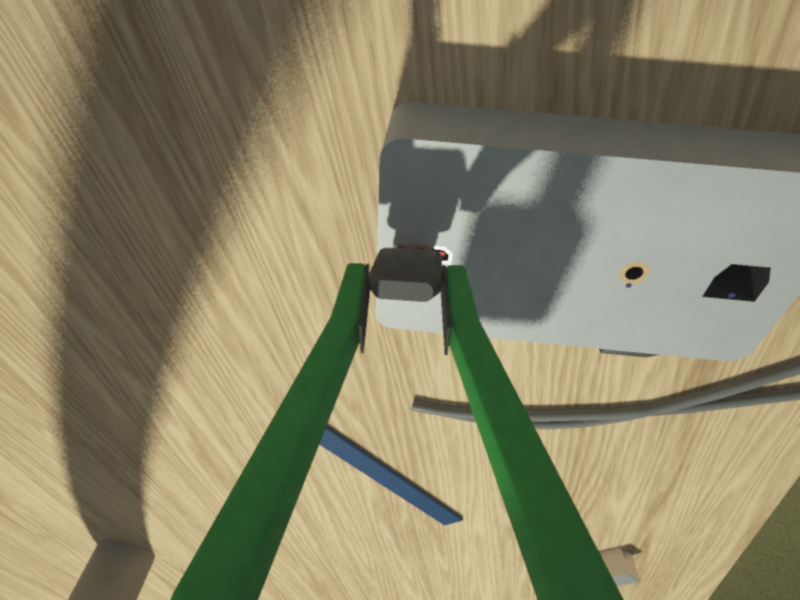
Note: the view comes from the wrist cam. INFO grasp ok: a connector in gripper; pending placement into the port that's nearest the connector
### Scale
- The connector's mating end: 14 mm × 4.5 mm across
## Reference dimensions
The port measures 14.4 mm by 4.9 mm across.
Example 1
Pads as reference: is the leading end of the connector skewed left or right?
Right
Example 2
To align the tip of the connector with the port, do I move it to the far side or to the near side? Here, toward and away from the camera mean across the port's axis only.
Far side
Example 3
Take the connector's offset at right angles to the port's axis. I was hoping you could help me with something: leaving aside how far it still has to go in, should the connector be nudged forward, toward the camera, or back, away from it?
back
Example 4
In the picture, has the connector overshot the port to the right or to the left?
It has overshot to the left.
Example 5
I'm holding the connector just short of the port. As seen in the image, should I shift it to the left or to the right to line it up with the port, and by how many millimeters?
To the right, 5.6 mm
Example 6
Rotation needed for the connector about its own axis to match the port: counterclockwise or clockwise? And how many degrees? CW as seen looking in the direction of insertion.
2 degrees clockwise
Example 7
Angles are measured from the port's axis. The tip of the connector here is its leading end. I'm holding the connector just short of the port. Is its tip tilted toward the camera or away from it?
Away from the camera.
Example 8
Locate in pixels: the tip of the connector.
(411, 250)
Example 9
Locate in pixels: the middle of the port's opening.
(428, 253)
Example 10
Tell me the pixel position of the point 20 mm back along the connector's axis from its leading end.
(407, 270)
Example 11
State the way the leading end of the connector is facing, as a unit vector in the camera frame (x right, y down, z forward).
[0.09, -0.39, 0.91]
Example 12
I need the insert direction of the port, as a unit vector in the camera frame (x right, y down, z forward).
[0.09, -0.66, 0.75]
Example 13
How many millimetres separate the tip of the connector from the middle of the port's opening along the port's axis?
1.9 mm
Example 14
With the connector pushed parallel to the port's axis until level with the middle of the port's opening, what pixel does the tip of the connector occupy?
(412, 247)
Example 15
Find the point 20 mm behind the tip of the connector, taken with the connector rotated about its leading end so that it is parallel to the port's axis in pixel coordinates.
(407, 288)
